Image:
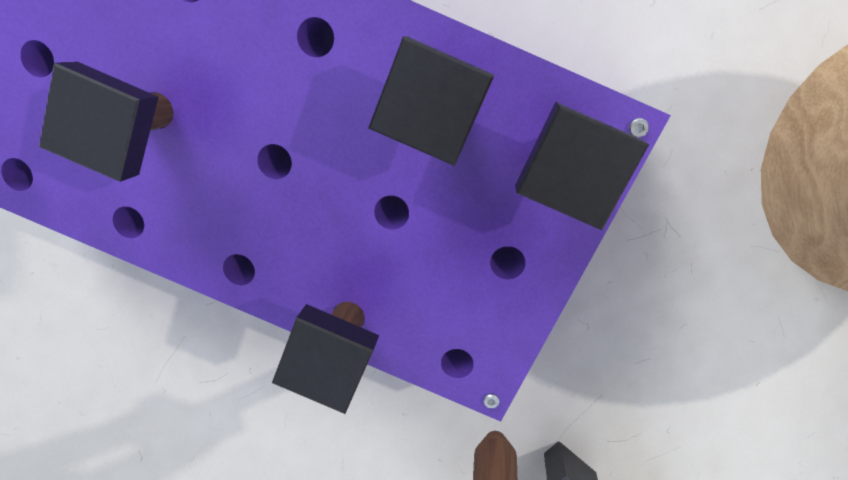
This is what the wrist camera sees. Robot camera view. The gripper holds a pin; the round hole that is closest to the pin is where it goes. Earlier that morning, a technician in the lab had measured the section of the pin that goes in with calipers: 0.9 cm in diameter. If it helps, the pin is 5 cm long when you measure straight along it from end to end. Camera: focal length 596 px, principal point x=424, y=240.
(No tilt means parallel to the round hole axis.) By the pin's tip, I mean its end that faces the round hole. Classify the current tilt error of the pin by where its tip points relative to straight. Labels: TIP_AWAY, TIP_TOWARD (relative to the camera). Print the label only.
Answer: TIP_TOWARD
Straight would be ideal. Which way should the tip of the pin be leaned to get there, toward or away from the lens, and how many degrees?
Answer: Away from the lens, 4°
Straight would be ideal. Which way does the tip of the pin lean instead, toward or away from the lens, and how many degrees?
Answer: Toward the lens, 4°
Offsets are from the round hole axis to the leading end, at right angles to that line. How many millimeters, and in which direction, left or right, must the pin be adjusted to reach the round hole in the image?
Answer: 10.5 mm, left
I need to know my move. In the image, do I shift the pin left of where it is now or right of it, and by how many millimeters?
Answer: Left of it, 10.5 mm
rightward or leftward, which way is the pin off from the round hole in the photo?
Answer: rightward
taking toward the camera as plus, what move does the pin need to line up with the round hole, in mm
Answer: -2.9 mm
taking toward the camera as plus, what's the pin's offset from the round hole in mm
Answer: +2.9 mm
